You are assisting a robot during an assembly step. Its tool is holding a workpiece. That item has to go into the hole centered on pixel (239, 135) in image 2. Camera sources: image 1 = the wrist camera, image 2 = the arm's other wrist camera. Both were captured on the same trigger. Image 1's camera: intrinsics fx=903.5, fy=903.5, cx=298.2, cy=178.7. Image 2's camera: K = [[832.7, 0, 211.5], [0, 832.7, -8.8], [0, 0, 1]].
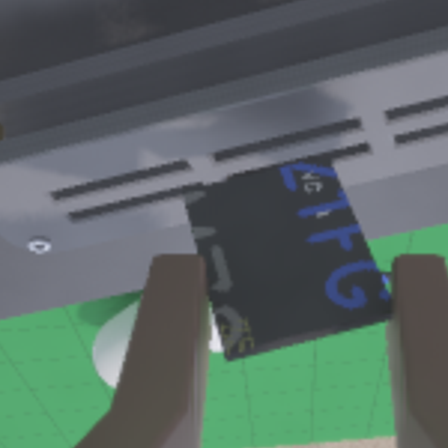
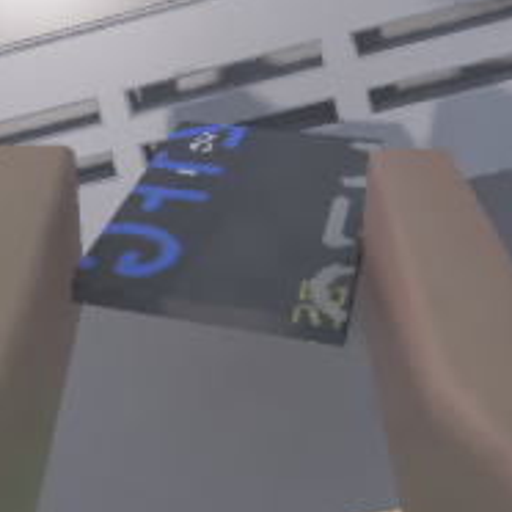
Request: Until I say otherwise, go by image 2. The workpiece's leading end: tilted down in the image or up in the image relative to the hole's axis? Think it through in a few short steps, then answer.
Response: Leading end at [278, 137]
30 mm back along its center line: [205, 298]
If it were straight, that would be at [269, 234]
The difference has a component of 73.7 px down in the image
At about 11.58 px/mm, that's 73.7 / 11.58 = 6.4 mm
Its tail end leans asin(6.4 / 30) = 12° that way, so its leading end points up in the image
Final answer: Up

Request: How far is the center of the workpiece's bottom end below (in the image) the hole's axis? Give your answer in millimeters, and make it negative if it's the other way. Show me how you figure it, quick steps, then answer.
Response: Leading end at [278, 137], hole at [239, 135]
Gap along the axis ≈ 5.3 mm
Pushed straight in, it lands at [279, 126]
Its miss has a component of 10.2 px up in the image
Scale that way ≈ 7.88 px/mm
Offset = 10.2 / 7.88 = 1.3 mm
Final answer: -1.3

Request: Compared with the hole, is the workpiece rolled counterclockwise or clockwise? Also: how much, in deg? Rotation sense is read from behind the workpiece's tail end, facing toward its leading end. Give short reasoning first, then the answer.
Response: Across its leading end, its midline runs from [182, 127] to [382, 147]
Matched to the hole, that would run from [186, 152] to [378, 121]
So it's rolled about 16° clockwise
Final answer: Clockwise, 16 degrees

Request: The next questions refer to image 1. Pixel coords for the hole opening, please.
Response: [285, 142]

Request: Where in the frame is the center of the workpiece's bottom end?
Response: [256, 176]

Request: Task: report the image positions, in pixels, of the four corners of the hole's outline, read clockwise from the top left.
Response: [209, 155], [357, 119], [361, 129], [215, 164]

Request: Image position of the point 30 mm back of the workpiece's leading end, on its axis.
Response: [308, 325]

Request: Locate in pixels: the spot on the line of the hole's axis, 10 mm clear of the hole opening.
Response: [290, 194]

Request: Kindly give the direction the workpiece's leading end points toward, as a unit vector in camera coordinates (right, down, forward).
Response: [-0.27, -0.67, 0.69]

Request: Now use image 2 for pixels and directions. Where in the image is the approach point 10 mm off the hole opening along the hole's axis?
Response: [233, 158]

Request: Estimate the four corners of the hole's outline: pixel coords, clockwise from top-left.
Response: [141, 147], [333, 99], [339, 122], [148, 169]

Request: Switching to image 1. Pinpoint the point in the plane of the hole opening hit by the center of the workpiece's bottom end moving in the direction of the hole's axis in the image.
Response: [254, 149]

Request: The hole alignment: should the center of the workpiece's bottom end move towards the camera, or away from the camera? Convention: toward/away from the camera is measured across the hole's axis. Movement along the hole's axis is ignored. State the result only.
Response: Towards

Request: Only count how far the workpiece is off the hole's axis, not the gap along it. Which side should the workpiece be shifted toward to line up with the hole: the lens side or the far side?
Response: the lens side
